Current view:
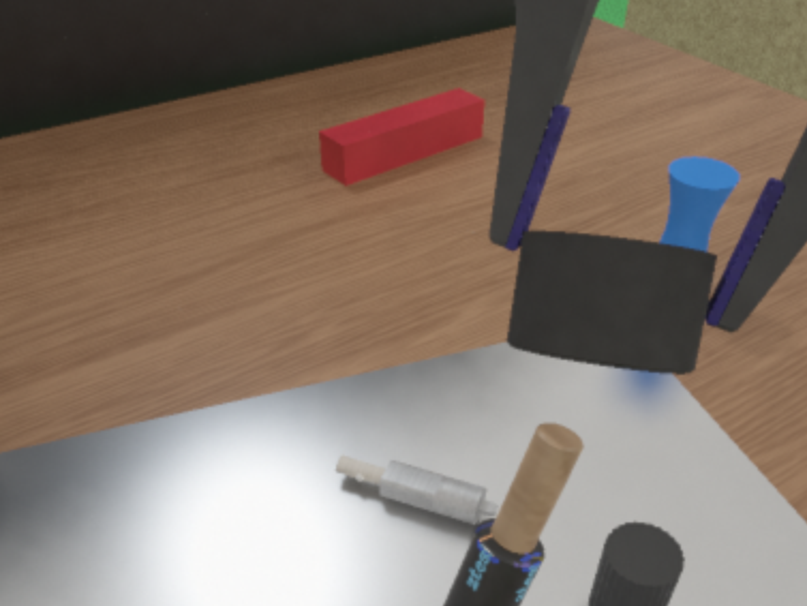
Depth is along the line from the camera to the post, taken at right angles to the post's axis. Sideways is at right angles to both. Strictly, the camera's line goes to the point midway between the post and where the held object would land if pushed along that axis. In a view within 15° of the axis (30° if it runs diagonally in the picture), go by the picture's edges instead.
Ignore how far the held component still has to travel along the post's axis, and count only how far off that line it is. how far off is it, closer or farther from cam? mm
farther, 13.9 mm
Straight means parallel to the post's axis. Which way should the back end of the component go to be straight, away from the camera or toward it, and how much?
Toward the camera, 15 degrees.
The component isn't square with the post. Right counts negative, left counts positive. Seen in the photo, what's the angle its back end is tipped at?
15°
